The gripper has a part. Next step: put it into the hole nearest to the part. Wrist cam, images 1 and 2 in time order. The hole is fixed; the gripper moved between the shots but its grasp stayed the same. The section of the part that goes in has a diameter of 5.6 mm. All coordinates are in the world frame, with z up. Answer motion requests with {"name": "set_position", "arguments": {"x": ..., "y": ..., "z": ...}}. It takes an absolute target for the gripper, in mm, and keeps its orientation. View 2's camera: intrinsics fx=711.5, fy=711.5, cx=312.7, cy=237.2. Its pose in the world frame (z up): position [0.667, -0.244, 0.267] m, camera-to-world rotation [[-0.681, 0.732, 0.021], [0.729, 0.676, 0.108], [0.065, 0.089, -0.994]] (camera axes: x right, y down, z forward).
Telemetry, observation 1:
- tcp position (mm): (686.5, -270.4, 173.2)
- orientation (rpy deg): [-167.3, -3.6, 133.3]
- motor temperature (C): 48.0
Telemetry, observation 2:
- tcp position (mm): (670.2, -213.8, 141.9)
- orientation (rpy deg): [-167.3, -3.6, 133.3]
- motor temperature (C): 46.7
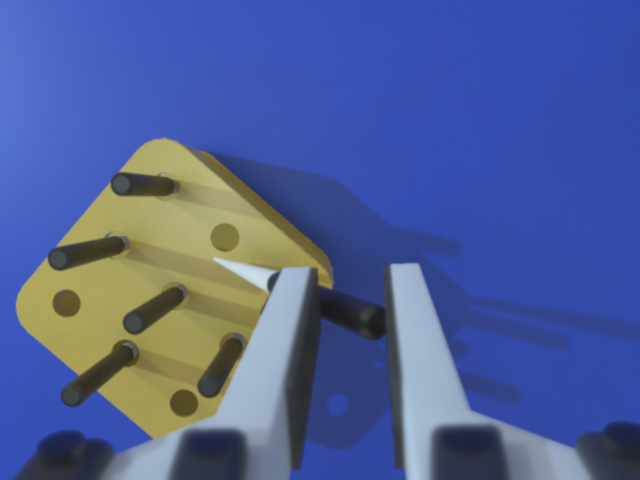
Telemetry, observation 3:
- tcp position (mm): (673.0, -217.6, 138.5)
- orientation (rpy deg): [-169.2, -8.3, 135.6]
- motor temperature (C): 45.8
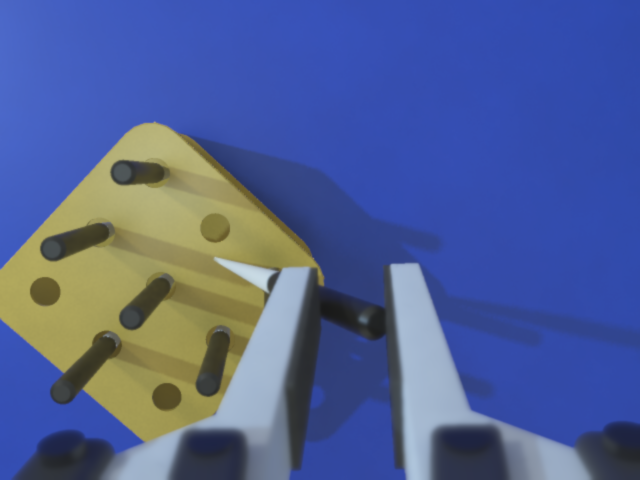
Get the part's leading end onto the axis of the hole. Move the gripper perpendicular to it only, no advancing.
{"name": "set_position", "arguments": {"x": 666.7, "y": -223.8, "z": 138.5}}
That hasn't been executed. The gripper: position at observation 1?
(686.5, -270.4, 173.2)
